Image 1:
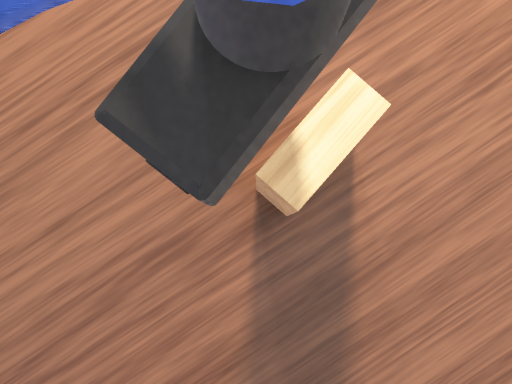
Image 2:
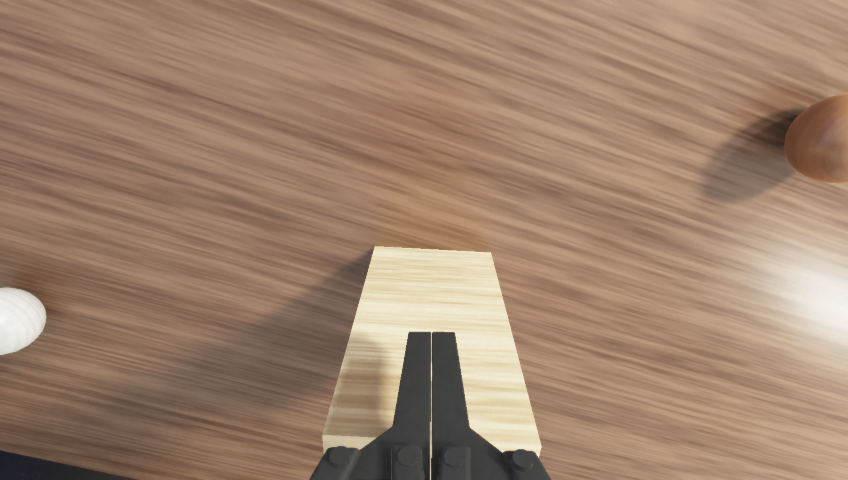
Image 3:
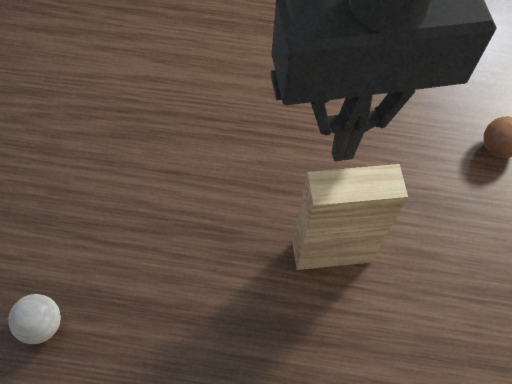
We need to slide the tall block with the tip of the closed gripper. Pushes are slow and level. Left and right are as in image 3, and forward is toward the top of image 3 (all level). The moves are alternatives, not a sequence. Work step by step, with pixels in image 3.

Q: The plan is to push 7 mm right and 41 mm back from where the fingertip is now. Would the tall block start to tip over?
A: Center of mass: (343, 222)
Path: (342, 155) to (355, 203)
The push is 111 mm up, and the edge of the base is 14 mm past the center of mass.
Tipping takes table friction over about 0.1, and most tables have more.
Answer: Yes.

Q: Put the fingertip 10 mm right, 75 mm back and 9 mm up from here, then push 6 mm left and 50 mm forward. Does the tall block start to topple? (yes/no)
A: Center of mass: (343, 222)
Path: (365, 240) to (351, 178)
The push is 119 mm up, and the edge of the base is 14 mm past the center of mass.
Tipping takes table friction over about 0.1, and most tables have more.
Answer: yes
